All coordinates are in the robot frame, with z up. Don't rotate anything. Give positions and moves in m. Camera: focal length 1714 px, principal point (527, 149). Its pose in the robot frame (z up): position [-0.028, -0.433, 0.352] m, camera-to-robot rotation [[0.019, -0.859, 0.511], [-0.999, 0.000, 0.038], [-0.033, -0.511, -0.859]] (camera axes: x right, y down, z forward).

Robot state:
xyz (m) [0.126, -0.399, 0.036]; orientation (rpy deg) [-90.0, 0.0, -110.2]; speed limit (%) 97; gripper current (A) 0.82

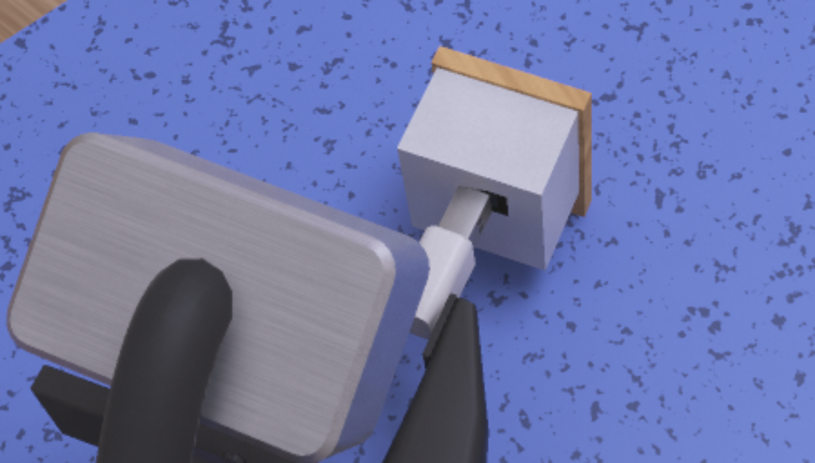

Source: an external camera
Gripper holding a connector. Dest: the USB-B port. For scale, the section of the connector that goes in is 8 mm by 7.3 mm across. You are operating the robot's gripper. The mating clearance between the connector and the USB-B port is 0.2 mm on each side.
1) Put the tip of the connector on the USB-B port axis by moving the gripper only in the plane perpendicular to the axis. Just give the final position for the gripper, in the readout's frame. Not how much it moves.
[0.125, -0.402, 0.036]

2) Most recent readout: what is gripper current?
0.82 A
